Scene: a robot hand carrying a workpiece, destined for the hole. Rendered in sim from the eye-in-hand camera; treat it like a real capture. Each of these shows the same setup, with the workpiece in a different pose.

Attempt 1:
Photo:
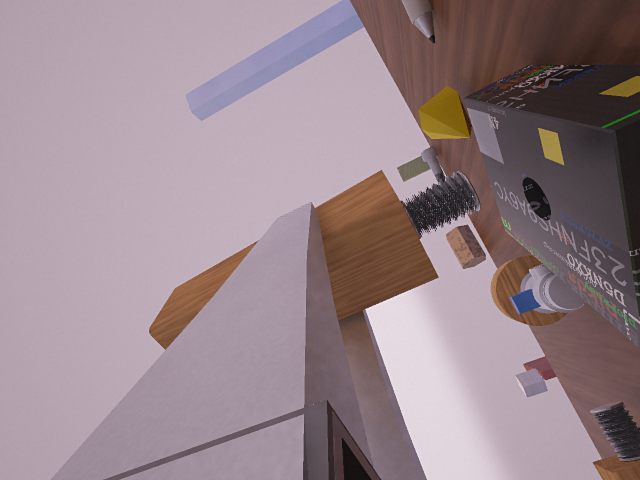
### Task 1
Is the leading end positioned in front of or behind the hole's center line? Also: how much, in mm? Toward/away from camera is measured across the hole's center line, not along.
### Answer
in front, 5 mm

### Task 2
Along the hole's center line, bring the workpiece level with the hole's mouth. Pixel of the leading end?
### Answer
(525, 164)

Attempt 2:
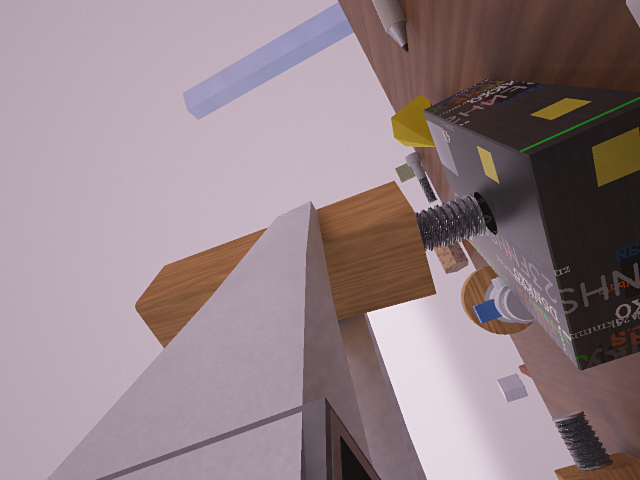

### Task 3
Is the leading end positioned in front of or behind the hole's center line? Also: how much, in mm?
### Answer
behind, 1 mm

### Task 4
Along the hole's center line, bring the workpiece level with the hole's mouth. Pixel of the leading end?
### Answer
(483, 211)

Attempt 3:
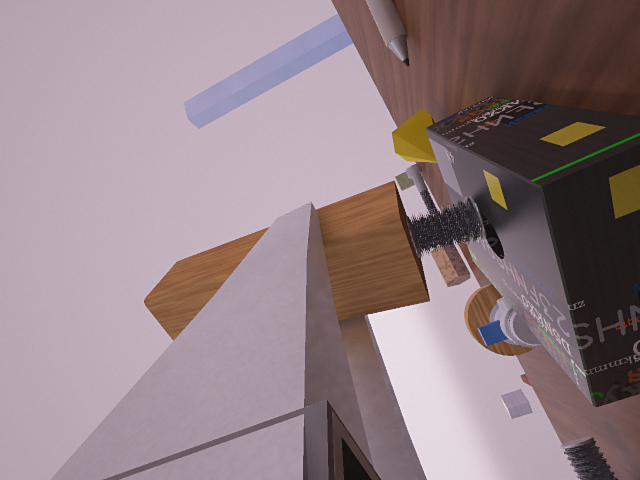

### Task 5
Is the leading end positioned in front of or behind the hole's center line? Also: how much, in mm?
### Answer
in front, 3 mm

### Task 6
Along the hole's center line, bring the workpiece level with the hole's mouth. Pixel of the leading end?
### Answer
(483, 215)
